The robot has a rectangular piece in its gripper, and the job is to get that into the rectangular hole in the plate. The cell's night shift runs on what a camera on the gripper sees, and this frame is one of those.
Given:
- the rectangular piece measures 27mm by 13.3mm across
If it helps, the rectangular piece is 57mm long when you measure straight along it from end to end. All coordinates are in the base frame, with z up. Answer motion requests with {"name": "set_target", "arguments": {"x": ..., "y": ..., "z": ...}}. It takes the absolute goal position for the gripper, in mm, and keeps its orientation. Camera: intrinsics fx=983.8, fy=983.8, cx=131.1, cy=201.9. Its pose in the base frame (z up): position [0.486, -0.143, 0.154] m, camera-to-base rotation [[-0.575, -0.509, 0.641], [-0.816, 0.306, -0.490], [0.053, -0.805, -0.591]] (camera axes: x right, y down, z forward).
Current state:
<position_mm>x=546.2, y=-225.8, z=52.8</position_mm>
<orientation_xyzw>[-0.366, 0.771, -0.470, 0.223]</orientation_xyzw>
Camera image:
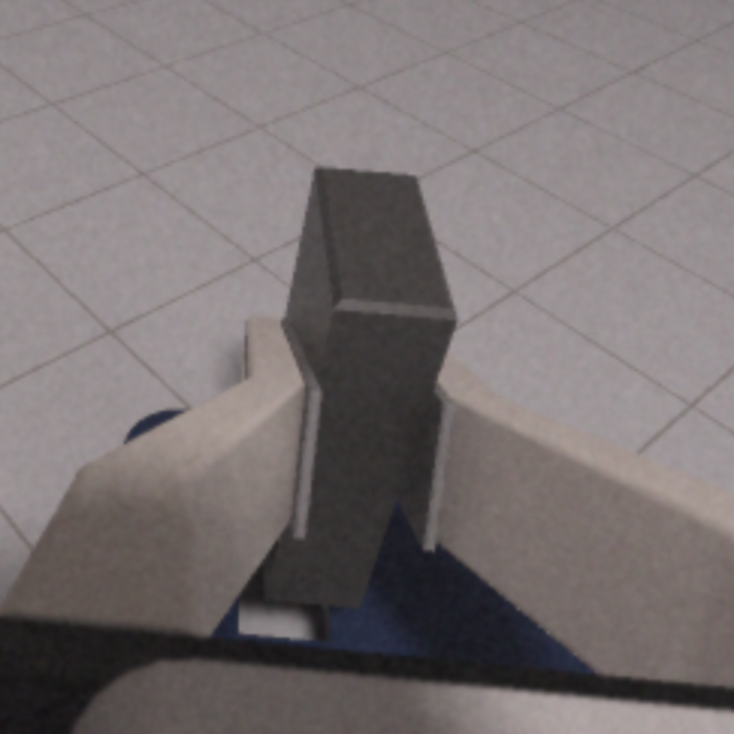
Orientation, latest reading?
[-0.366, 0.771, -0.470, 0.223]
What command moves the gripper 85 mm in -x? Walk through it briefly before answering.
Now at x=546.2, y=-225.8, z=52.8
Move by x=-85.0, y=0.0, z=0.0
x: 546.2 - 85.0 = 461.2
y: -225.8 + 0.0 = -225.8
z: 52.8 + 0.0 = 52.8
Final answer: {"name": "set_target", "arguments": {"x": 461.2, "y": -225.8, "z": 52.8}}
